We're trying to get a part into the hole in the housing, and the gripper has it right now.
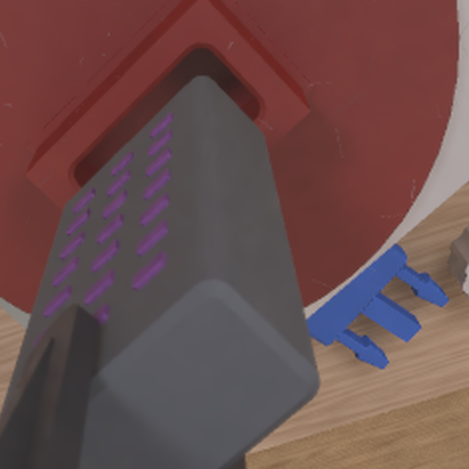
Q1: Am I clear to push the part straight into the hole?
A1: Yes. It's lined up and straight, so push it straight in.
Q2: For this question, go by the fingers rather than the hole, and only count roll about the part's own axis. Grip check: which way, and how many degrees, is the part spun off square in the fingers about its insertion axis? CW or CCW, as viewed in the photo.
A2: CW 5°
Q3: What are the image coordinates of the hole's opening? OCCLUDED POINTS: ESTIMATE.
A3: (165, 143)
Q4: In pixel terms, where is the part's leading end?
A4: (162, 174)
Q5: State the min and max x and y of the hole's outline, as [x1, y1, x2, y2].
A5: [67, 41, 266, 237]
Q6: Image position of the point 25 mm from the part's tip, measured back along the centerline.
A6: (159, 215)
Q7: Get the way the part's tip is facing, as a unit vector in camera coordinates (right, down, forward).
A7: [0.02, -0.44, 0.90]
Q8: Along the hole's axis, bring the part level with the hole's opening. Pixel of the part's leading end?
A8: (165, 143)
